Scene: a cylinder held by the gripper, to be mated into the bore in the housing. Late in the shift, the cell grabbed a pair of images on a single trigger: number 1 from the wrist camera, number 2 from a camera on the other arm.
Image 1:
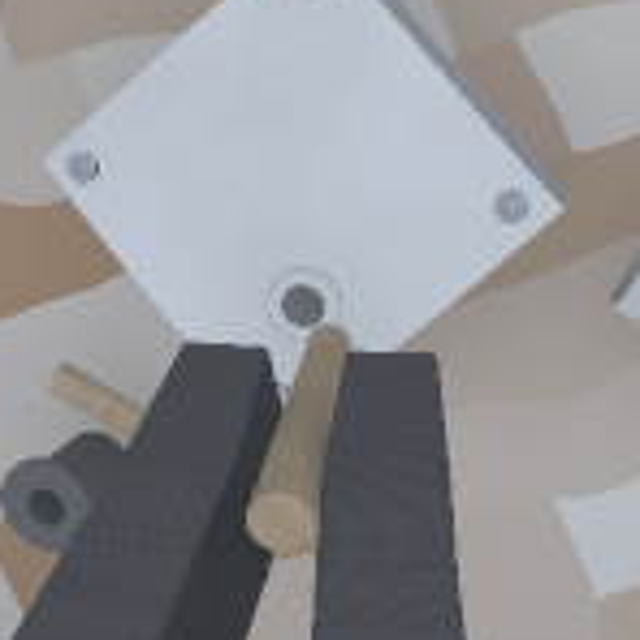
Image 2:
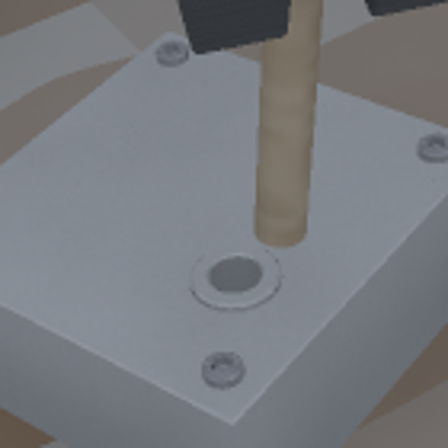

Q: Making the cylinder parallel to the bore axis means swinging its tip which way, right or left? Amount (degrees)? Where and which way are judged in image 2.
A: 7 degrees right
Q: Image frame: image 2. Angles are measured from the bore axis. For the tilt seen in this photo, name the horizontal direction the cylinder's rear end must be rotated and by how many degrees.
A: Left, 7°
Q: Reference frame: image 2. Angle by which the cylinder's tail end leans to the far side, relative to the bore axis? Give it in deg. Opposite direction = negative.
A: 1
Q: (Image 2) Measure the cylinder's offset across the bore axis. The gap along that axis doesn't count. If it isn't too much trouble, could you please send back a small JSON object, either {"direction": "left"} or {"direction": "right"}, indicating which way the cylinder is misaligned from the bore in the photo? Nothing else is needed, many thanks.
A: {"direction": "right"}
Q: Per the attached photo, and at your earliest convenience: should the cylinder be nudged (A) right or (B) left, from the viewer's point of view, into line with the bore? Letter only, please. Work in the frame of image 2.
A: B
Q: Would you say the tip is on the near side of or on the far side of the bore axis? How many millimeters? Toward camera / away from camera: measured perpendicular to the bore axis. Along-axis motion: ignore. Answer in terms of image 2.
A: 2.6 mm to the near side
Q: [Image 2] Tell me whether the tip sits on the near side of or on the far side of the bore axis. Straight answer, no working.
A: near side
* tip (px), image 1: (329, 344)
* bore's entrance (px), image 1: (302, 306)
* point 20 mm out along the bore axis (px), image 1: (270, 339)
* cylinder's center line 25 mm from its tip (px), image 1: (315, 396)
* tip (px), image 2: (280, 230)
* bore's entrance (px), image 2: (235, 272)
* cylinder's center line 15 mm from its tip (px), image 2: (286, 128)
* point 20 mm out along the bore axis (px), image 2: (218, 146)
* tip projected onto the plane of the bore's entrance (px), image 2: (285, 281)
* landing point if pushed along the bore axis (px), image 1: (340, 330)
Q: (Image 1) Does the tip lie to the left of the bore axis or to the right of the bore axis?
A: right
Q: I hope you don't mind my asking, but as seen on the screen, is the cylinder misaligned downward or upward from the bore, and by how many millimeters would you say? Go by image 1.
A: Downward, 3.4 mm
